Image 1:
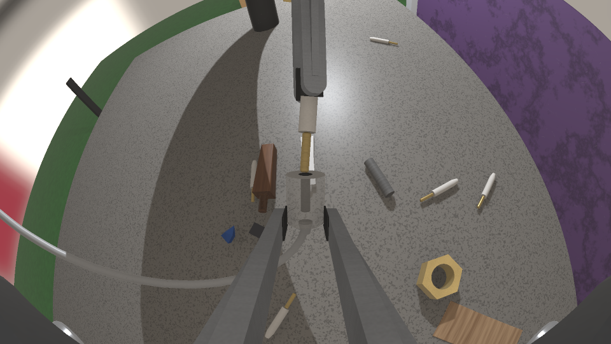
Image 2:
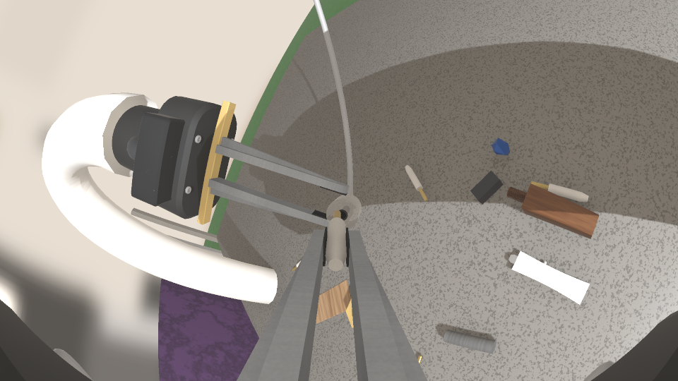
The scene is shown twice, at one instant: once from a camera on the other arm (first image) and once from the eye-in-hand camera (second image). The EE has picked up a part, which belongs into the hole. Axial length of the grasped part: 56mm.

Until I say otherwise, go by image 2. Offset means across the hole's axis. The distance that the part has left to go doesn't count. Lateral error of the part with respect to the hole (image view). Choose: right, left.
Left

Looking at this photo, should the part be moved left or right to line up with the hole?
It should be moved right.

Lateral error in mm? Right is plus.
-2.5 mm

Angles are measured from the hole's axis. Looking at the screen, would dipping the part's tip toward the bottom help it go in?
Yes

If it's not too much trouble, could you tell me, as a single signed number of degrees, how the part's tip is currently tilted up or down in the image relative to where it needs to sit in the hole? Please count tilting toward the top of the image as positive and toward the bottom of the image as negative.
+6.9°

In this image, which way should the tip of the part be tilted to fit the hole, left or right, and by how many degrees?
Right, 9.3 degrees

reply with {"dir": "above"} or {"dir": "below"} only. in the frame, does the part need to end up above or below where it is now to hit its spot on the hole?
{"dir": "below"}

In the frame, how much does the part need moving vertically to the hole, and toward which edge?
1.3 mm, toward the bottom edge

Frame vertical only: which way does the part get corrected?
Toward the bottom
